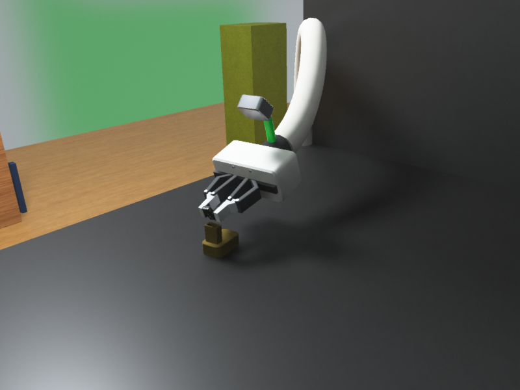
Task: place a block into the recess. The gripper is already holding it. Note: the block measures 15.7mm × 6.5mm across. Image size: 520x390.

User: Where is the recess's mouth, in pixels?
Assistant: (212, 224)
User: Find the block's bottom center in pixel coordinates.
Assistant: (214, 218)
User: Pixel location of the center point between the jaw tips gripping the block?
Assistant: (209, 214)
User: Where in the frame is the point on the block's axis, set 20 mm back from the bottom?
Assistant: (206, 209)
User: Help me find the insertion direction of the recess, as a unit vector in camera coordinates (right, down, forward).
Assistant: [0.03, 0.92, 0.38]
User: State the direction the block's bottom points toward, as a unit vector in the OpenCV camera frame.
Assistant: [0.51, 0.67, 0.54]
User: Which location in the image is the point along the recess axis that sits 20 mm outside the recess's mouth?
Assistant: (211, 212)
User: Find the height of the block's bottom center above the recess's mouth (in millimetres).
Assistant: 8 mm
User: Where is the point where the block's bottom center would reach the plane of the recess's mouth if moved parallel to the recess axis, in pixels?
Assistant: (215, 223)
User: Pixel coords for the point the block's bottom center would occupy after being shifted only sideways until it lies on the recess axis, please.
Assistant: (212, 219)
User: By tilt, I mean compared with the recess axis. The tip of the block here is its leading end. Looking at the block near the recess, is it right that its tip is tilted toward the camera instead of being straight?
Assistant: No
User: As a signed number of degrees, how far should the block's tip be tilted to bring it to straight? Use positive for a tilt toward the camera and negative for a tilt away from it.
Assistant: +12°
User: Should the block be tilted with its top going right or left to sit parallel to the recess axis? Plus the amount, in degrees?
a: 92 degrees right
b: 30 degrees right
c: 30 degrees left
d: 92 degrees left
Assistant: b
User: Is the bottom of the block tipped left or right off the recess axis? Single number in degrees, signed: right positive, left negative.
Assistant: 30
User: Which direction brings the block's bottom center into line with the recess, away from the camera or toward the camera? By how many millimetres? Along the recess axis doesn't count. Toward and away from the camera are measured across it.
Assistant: Can't tell exactly from this view: somewhere between 8 mm toward and 7 mm away. A closer look or another angle would help.
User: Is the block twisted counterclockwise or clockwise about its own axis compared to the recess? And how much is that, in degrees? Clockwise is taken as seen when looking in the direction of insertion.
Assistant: Unclear from this view: probably between 43 degrees clockwise and 1 degree counterclockwise. A closer look or another angle would help.
